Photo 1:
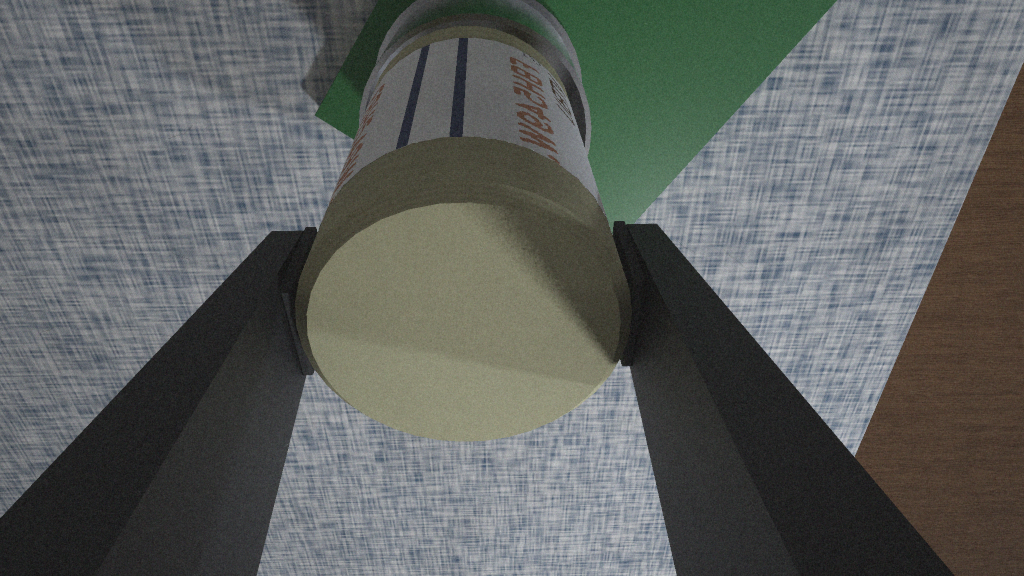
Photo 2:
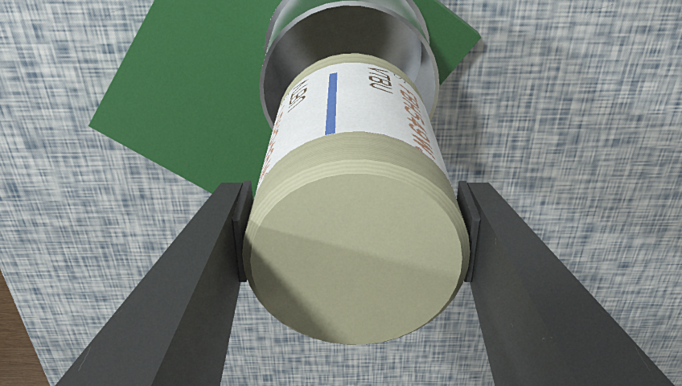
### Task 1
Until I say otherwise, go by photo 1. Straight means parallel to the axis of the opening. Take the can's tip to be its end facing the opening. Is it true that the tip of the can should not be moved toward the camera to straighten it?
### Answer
Yes
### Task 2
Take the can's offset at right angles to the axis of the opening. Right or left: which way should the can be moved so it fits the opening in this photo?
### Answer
right
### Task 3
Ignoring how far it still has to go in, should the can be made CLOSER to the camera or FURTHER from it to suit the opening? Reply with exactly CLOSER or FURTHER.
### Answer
FURTHER
